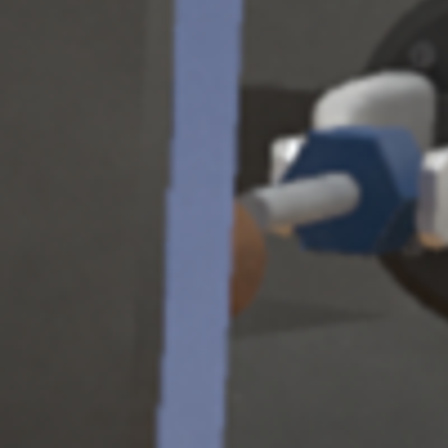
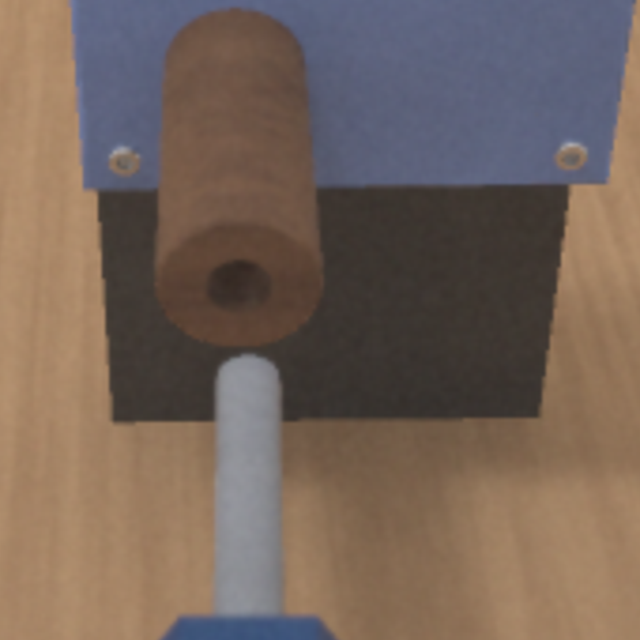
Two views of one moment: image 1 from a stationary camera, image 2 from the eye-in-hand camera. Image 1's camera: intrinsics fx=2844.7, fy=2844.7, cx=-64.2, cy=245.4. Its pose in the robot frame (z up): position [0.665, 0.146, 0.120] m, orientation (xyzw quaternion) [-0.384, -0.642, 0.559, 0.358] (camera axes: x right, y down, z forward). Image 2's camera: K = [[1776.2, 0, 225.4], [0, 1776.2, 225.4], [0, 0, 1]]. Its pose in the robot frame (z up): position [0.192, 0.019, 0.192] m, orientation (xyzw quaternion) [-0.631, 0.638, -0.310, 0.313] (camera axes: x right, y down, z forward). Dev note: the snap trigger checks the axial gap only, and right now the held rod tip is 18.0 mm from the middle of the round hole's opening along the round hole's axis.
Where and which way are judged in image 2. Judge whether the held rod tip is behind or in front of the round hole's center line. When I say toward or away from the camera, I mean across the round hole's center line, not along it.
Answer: in front
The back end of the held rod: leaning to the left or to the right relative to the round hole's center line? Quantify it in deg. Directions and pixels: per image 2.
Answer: left, 0.9°
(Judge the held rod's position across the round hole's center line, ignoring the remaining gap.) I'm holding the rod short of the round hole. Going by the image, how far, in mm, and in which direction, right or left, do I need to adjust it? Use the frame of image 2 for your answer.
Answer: 1 mm, left
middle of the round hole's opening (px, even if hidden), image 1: (203,256)
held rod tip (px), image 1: (250,214)
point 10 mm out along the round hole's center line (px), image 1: (231,249)
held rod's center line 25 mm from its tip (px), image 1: (315,199)
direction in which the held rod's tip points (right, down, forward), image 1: [-0.46, 0.09, -0.88]
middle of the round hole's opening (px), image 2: (239,286)
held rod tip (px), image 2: (248,379)
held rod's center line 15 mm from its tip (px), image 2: (248,498)
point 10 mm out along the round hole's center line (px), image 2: (240,352)
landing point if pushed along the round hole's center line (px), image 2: (245,256)
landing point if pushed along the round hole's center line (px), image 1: (200,225)
